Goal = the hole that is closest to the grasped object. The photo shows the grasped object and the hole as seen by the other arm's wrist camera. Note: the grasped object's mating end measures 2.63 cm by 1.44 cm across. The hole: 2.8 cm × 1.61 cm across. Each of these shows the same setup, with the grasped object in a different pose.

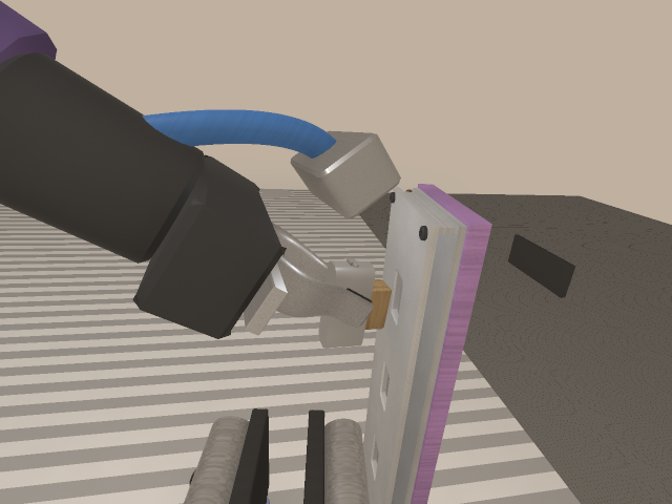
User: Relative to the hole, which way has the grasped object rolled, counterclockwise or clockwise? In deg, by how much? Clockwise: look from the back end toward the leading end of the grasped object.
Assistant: 1 degree counterclockwise
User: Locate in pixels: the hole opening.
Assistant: [396, 297]
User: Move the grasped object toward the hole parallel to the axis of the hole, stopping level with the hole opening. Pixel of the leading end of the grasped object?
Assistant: [395, 304]

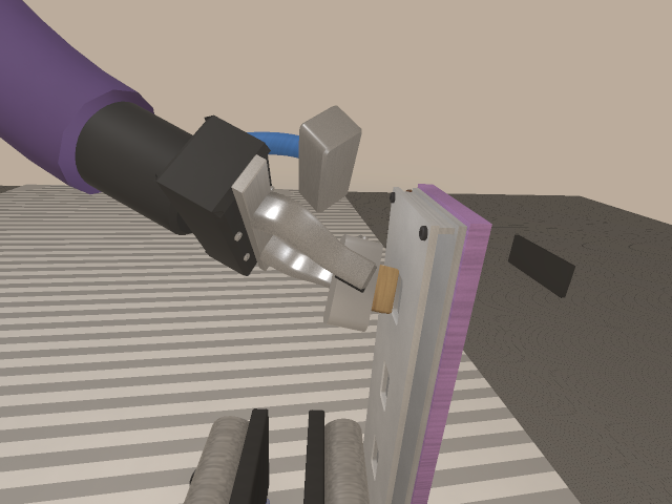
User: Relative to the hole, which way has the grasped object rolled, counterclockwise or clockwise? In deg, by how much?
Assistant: 31 degrees counterclockwise
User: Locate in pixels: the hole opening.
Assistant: [396, 297]
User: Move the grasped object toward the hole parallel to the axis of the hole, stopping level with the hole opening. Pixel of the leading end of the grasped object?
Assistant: [396, 291]

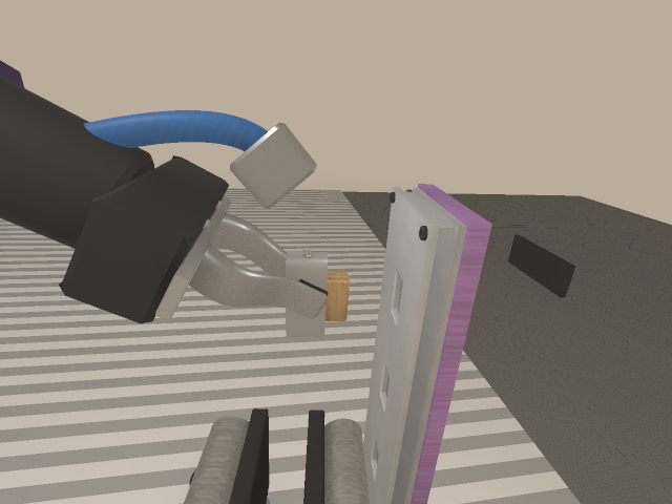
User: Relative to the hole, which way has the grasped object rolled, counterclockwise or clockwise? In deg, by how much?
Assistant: 0 degrees
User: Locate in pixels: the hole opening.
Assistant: [396, 297]
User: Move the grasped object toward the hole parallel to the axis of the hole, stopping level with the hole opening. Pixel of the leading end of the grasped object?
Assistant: [396, 296]
